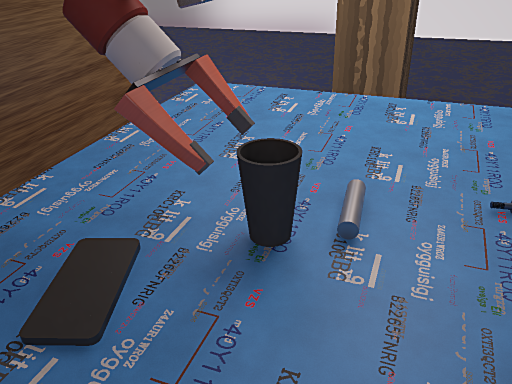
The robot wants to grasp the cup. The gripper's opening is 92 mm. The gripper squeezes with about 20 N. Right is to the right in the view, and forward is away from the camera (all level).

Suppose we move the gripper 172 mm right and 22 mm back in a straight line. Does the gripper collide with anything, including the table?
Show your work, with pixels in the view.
Path of the gripper's tip: [229, 147] to [405, 151]
Height above the table: 95 mm to 95 mm
After 42 mm, a finger hits the cup at [256, 164].
Answer: Yes
